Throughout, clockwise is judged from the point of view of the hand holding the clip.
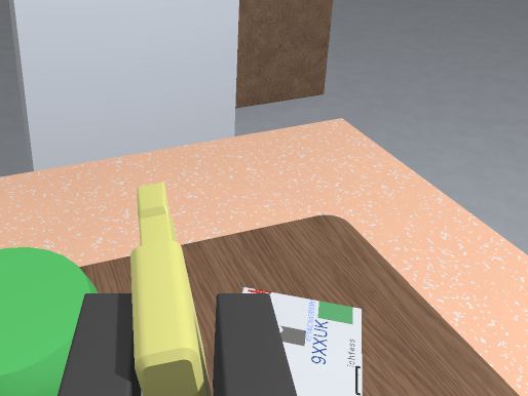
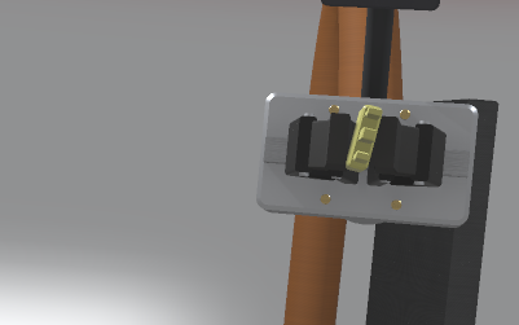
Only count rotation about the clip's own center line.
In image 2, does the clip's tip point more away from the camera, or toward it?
toward

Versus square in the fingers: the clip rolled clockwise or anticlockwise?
anticlockwise

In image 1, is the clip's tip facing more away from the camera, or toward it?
away

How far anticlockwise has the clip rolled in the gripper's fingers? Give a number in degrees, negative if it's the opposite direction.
9.7
